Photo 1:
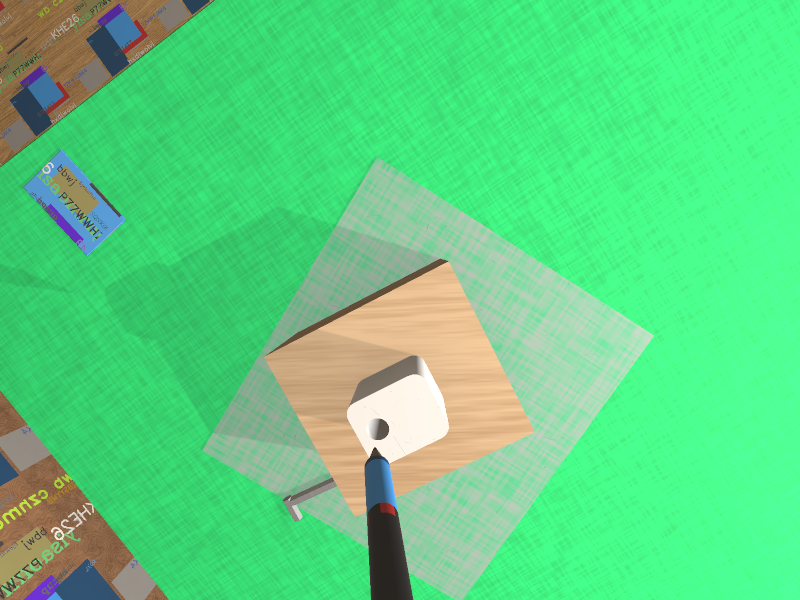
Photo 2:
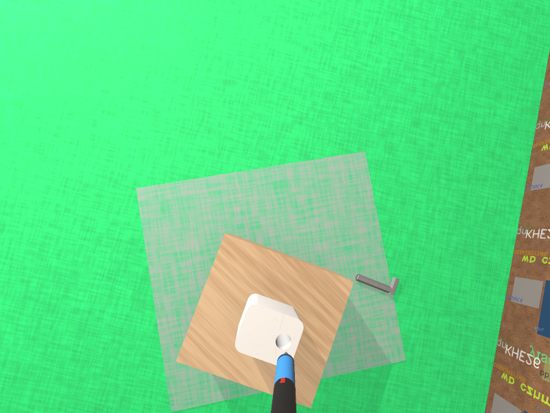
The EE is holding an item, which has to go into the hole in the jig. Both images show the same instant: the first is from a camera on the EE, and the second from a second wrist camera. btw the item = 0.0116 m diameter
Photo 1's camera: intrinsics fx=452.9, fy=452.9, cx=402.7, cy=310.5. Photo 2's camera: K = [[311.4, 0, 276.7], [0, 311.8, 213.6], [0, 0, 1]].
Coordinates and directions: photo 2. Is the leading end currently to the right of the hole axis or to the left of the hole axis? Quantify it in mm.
0 mm

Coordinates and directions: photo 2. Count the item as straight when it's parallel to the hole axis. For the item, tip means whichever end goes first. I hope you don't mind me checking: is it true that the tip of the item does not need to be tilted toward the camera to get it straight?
No

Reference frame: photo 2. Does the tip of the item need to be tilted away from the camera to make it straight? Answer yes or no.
no

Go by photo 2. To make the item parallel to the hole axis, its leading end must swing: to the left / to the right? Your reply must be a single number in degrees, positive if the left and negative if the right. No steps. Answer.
5

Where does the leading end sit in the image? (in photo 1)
[374, 448]

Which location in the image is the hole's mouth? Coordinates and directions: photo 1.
[377, 429]

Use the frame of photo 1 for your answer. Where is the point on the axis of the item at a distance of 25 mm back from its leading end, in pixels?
[377, 470]

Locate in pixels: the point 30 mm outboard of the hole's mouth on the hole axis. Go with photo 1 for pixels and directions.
[373, 453]

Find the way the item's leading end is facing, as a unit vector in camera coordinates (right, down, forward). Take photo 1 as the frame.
[-0.11, -0.10, 0.99]

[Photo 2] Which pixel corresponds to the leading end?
[286, 352]

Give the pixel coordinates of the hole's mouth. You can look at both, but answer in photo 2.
[283, 341]

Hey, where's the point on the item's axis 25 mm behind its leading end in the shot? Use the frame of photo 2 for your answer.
[285, 364]

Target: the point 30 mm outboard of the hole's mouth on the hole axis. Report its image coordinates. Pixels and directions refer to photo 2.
[287, 355]

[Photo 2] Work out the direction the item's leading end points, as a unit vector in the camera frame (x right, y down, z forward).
[0.04, 0.14, 0.99]

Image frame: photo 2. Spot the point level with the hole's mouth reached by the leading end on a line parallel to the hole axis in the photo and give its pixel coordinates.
[283, 341]

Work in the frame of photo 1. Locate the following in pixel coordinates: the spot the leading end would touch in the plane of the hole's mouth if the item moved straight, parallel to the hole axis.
[378, 429]

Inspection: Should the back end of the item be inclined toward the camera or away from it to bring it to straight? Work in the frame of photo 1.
The back end should be inclined 3° away from the camera.
